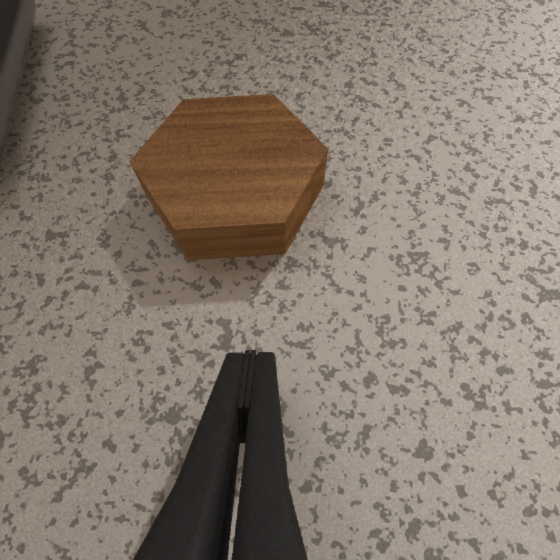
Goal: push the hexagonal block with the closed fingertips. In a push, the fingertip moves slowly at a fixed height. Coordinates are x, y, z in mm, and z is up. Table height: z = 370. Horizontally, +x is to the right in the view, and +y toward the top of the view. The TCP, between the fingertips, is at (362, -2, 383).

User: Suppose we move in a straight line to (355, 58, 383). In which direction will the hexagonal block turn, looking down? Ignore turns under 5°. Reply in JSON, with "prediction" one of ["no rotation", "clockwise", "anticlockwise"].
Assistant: {"prediction": "no rotation"}
